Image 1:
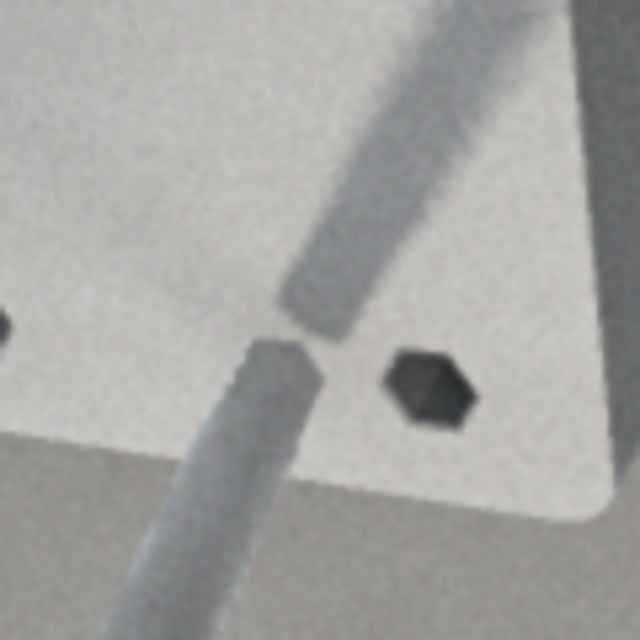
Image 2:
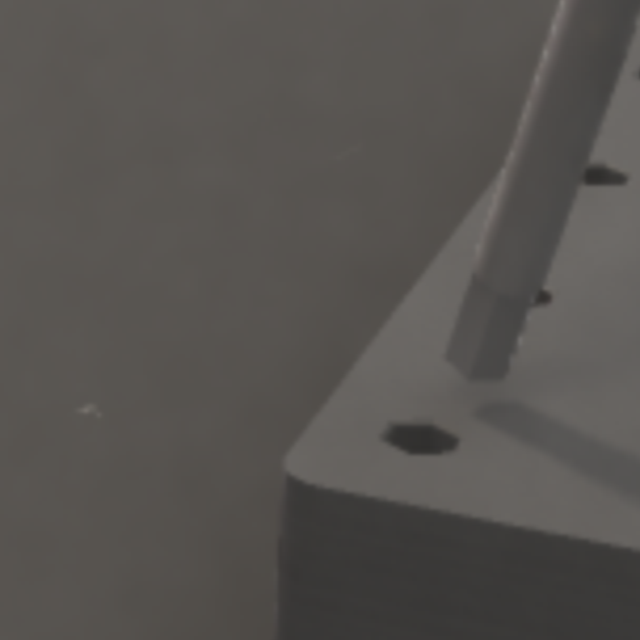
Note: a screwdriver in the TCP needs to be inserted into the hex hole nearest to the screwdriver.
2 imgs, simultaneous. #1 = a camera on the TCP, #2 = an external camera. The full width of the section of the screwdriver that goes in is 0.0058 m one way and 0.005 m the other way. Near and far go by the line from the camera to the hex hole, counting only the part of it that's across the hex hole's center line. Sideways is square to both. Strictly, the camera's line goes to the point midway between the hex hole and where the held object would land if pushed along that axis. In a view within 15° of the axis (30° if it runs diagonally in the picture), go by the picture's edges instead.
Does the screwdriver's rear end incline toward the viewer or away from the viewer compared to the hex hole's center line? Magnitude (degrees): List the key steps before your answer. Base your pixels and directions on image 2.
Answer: If it were straight, the screwdriver would be seen about 66° from end-on
It's seen about 48° from end-on
Its rear end leans 66 - 48 = 18° toward the viewer, so its tip points away from the viewer
Answer: 18° toward
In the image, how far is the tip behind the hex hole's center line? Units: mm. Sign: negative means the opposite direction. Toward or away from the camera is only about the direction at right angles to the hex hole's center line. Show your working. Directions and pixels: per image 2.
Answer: Image 2: tip at (477, 361), hex hole at (422, 436)
Image 1: tip at (279, 376), hex hole at (428, 390)
Let g be the gap along the axis, d the offset away from image 2's camera, and s the offset to the right in image 2
s ≈ 3.8 mm
In image 2 it looks 6.3 mm out along the axis: 0.9 g + 0.43 d = 6.3
In image 1 it looks -8.0 mm across the axis (right is positive): -0.71 d - 0.71 s = -8.0
Solving: g = 3.4 mm, d = 7.5 mm
Answer: 7.5
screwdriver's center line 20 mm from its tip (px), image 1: (219, 504)
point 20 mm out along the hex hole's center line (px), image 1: (298, 586)
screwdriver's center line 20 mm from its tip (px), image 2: (542, 175)
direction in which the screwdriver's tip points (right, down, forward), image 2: [-0.13, 0.74, 0.66]
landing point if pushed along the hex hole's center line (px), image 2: (474, 401)
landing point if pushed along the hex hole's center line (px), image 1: (301, 344)
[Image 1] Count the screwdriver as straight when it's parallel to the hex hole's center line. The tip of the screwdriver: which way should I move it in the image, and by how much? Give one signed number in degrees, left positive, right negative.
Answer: -5°
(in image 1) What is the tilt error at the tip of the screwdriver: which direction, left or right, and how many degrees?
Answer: Left, 5°
